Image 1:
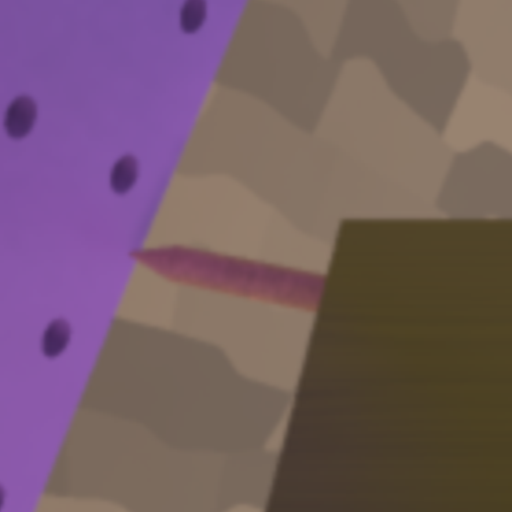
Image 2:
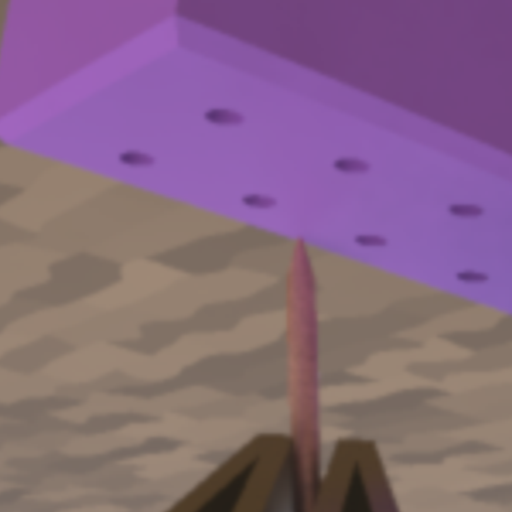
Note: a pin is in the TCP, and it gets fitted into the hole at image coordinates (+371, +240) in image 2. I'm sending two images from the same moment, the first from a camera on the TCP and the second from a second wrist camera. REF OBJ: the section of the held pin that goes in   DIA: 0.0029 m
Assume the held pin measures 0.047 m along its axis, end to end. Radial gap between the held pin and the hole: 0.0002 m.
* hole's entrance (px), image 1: (124, 174)
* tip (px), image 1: (131, 254)
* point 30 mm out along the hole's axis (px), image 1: (452, 293)
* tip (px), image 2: (299, 237)
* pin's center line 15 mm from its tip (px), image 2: (303, 387)
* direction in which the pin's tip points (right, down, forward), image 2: [-0.05, -1.00, 0.08]
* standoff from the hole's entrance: 0 mm
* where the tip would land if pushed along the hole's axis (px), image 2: (300, 235)
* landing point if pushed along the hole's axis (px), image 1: (129, 253)
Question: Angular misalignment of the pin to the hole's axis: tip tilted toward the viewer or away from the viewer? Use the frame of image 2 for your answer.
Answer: toward
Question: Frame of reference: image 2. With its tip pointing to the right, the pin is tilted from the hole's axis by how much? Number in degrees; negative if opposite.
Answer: -7
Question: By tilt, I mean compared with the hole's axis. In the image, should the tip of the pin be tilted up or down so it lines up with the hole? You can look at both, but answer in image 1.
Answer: up
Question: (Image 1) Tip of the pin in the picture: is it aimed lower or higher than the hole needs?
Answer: lower
